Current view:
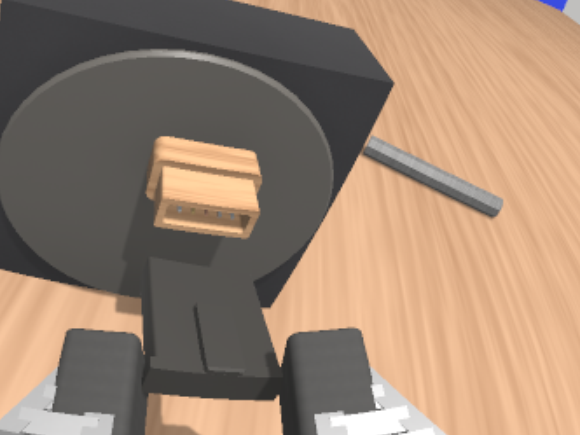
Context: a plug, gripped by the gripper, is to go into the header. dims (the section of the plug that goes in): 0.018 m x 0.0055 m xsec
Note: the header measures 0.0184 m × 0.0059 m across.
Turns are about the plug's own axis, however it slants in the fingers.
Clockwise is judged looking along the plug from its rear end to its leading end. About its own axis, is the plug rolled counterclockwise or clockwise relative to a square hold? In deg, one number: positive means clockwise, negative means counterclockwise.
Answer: 19
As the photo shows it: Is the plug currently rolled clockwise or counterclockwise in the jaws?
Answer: Clockwise
